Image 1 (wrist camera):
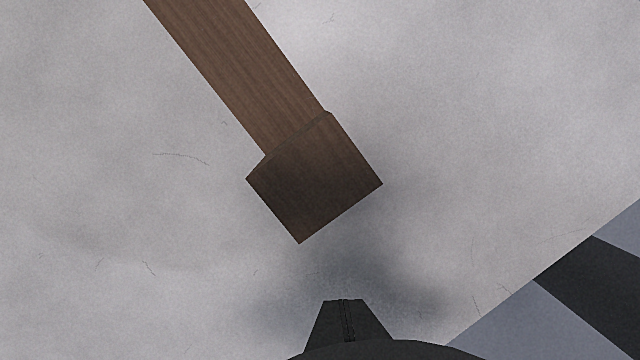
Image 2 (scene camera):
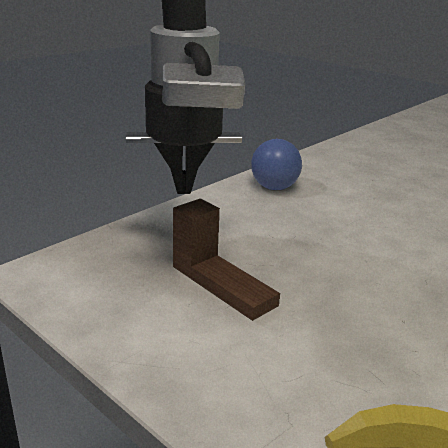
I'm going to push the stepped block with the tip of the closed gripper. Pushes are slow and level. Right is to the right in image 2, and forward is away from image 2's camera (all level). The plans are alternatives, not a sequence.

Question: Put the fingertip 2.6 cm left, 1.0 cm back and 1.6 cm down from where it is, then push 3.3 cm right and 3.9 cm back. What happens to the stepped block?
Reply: It slides along with almost no turn.

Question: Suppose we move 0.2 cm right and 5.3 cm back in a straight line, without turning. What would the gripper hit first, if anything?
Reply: The stepped block

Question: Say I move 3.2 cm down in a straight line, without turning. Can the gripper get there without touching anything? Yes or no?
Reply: Yes

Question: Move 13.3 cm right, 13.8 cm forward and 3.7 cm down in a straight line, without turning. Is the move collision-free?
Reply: No
